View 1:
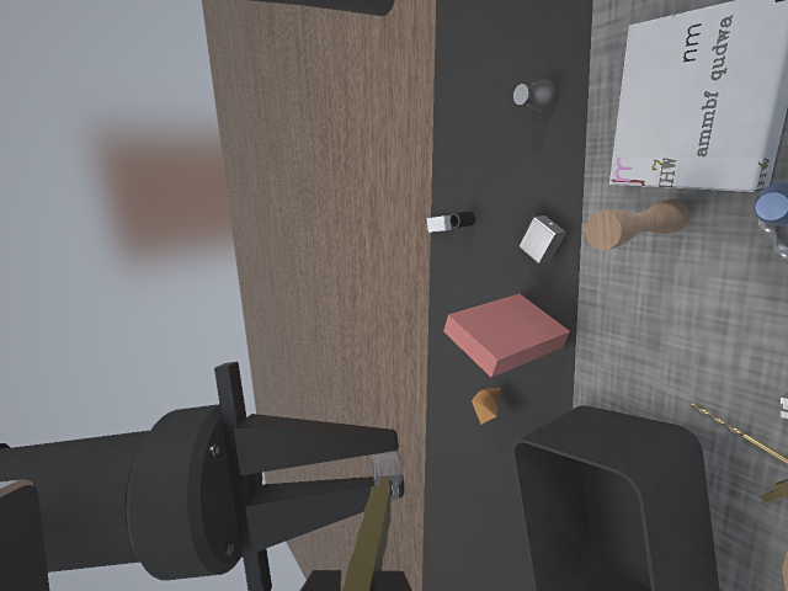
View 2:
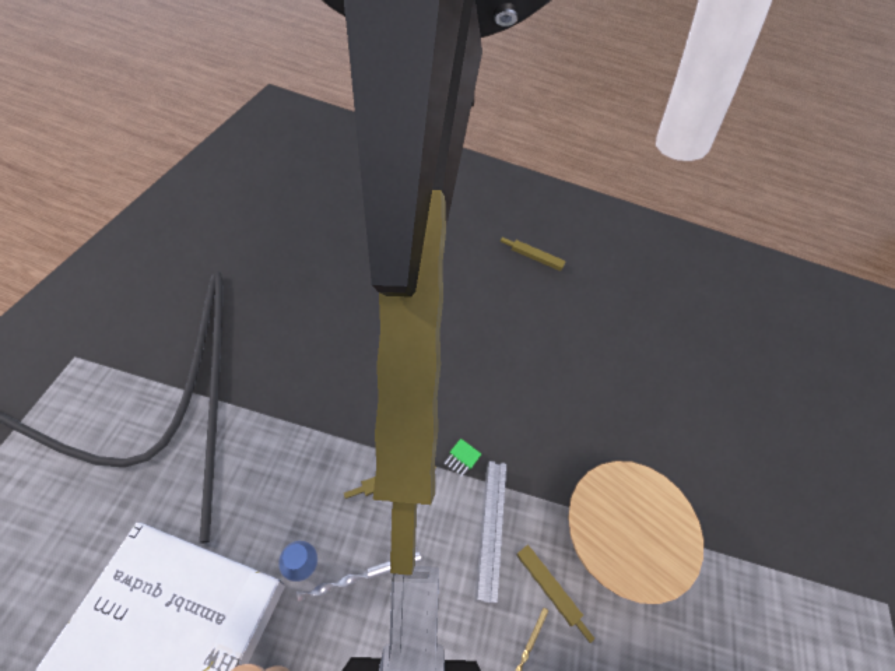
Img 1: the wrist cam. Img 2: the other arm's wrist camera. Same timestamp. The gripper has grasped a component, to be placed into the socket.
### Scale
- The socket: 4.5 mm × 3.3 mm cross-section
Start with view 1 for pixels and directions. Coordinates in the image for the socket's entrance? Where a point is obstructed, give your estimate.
[387, 489]
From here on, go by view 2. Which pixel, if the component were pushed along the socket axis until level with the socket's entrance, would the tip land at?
[402, 573]
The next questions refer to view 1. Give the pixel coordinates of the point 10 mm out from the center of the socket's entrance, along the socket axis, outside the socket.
[387, 504]
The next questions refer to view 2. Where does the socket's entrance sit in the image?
[416, 574]
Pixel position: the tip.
[402, 570]
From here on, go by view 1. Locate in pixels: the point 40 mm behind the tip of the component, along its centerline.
[367, 563]
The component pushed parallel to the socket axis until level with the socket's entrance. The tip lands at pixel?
[385, 481]
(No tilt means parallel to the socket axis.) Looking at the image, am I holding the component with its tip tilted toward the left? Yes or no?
No
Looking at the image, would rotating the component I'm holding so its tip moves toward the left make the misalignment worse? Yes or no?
No
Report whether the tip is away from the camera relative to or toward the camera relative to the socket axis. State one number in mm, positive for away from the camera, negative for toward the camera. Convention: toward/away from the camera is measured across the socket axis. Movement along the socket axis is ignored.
-2
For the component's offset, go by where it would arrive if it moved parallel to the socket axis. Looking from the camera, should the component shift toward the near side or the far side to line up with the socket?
Far side
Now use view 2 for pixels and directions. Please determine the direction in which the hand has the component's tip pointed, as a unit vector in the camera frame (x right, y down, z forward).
[-0.04, 1.00, 0.06]
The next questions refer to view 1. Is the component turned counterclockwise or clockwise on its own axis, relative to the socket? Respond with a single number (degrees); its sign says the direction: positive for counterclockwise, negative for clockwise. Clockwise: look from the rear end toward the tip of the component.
-7.6
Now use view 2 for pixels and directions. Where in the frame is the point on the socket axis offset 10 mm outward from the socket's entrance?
[418, 516]
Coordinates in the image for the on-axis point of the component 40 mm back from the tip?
[410, 344]
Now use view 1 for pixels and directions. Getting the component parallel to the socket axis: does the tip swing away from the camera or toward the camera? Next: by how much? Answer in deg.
away, 0.9°
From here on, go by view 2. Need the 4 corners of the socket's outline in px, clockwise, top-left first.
[404, 569], [429, 570], [428, 578], [402, 577]
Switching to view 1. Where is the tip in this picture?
[385, 482]
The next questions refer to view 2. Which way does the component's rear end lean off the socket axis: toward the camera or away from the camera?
toward
